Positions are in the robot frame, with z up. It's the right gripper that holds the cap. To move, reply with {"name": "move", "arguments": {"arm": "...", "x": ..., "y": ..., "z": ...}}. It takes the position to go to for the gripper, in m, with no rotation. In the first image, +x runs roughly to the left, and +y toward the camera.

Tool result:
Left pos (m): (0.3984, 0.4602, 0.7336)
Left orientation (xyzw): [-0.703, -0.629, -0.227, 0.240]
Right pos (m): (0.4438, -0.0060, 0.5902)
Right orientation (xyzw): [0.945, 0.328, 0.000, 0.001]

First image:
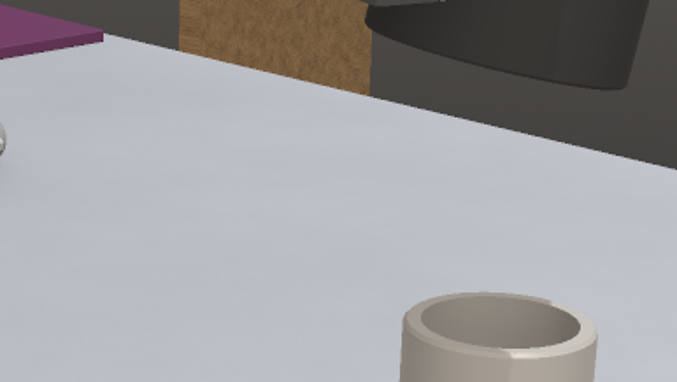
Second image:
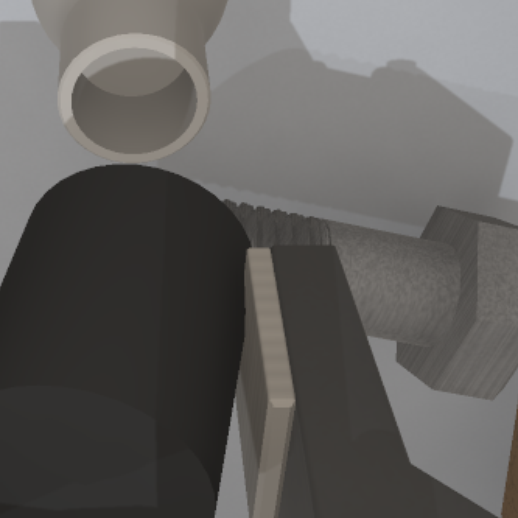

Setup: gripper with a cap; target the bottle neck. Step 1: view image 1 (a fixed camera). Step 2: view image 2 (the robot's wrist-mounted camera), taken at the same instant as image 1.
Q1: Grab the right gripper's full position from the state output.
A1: (0.4438, -0.0060, 0.5902)

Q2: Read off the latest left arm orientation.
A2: [-0.703, -0.629, -0.227, 0.240]

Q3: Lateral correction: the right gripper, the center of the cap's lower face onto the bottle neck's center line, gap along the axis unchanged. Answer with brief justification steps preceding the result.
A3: Now at (0.4438, -0.0060, 0.5902)
Move by (-0.0023, 0.0028, 0.0000)
x: 0.4438 - 0.0023 = 0.4415
y: -0.0060 + 0.0028 = -0.0032
z: 0.5902 + 0.0000 = 0.5902
=> {"name": "move", "arguments": {"arm": "right", "x": 0.4415, "y": -0.0032, "z": 0.5902}}
